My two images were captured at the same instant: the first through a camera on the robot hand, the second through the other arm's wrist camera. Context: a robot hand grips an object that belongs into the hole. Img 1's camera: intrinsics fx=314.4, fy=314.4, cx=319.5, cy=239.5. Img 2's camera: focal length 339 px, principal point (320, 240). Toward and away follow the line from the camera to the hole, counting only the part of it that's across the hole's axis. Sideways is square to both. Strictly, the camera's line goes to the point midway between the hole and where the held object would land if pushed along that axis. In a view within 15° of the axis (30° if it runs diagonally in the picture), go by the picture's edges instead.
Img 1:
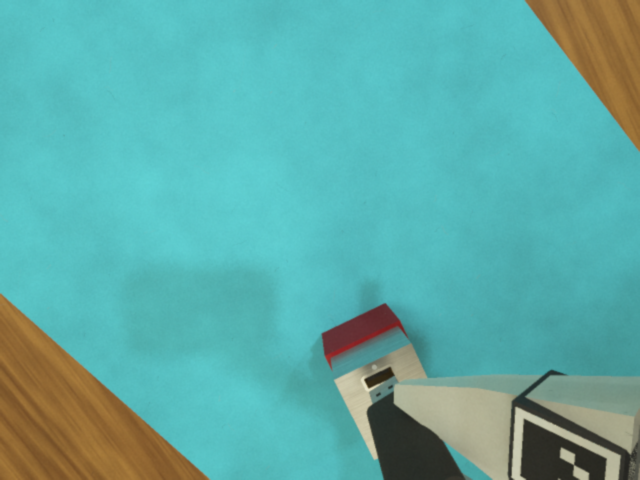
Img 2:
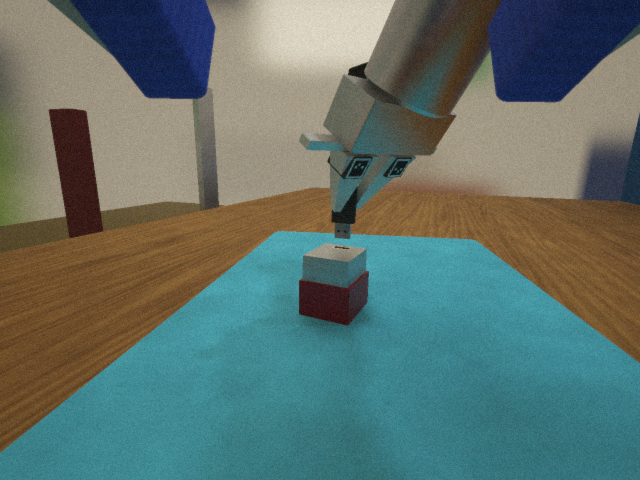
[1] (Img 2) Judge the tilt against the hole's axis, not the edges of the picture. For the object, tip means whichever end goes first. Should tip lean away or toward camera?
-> away
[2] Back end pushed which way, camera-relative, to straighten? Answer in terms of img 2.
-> Toward the camera.
